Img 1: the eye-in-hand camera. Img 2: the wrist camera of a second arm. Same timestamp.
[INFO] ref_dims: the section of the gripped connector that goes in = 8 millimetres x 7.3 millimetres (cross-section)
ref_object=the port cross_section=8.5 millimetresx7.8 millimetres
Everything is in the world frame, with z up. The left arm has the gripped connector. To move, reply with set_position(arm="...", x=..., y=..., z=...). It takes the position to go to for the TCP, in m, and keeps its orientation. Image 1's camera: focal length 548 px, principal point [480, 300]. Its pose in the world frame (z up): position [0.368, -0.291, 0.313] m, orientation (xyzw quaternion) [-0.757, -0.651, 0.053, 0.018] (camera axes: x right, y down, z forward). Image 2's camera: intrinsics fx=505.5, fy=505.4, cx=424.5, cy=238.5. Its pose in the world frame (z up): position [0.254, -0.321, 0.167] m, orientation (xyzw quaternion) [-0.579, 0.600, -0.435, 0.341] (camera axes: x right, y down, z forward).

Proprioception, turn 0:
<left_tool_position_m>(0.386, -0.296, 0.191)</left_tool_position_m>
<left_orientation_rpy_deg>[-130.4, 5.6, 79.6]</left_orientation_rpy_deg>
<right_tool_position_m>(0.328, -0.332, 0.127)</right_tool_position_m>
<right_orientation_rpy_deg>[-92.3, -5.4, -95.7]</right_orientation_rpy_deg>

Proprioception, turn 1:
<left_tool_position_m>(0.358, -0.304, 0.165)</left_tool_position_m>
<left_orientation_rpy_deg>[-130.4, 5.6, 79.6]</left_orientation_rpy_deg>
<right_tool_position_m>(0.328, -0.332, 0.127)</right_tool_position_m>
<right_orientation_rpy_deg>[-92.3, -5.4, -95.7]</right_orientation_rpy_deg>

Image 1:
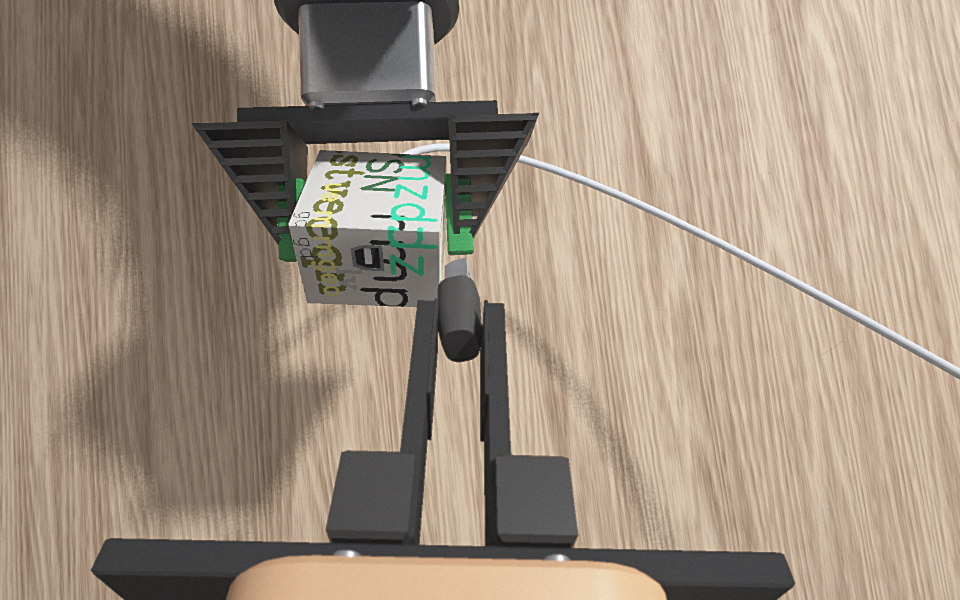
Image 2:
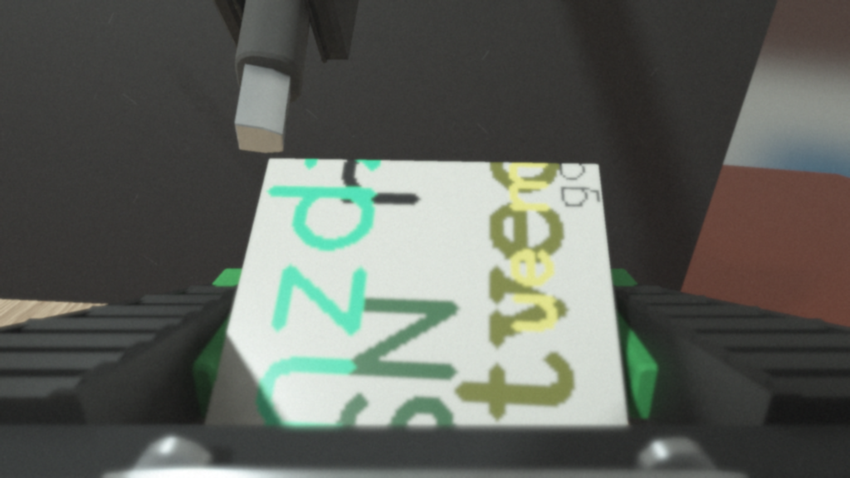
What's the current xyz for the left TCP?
(0.358, -0.304, 0.165)
